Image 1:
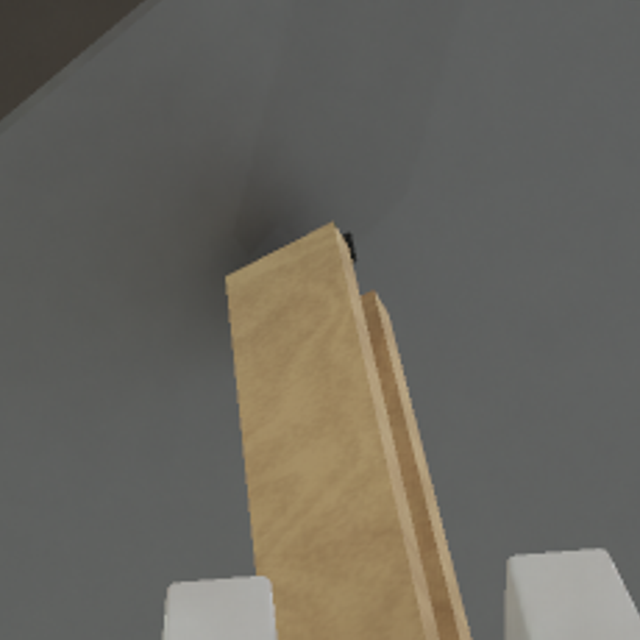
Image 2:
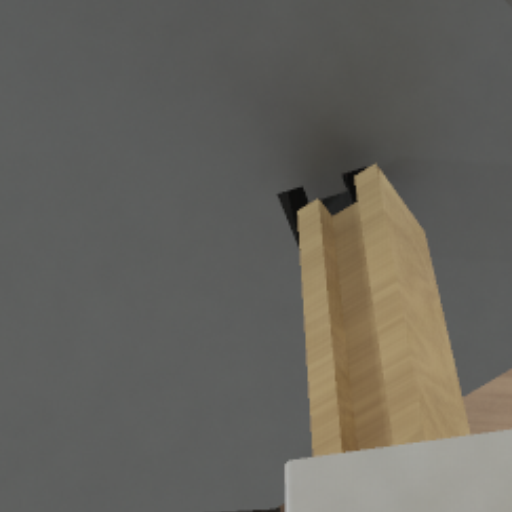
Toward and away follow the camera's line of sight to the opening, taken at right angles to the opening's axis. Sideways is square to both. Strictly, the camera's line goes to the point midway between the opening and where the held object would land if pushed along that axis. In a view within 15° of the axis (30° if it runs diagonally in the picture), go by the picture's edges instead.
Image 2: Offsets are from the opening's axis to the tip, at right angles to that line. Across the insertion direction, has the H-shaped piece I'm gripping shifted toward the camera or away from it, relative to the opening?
It has shifted toward the camera.
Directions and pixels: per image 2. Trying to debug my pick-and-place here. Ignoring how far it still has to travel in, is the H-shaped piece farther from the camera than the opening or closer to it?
Closer
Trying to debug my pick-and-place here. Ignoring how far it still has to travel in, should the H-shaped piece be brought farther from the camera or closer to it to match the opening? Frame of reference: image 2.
Farther
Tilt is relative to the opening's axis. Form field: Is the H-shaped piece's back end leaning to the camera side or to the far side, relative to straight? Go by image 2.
The back end leans 18° to the camera side.
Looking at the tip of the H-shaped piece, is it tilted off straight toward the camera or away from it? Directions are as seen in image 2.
Away
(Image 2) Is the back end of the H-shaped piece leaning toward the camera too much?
Yes
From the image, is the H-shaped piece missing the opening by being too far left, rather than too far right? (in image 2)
No
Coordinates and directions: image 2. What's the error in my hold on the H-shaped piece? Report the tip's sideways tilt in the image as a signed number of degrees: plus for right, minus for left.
3°
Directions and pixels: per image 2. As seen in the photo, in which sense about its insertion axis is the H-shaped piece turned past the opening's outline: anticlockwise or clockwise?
anticlockwise
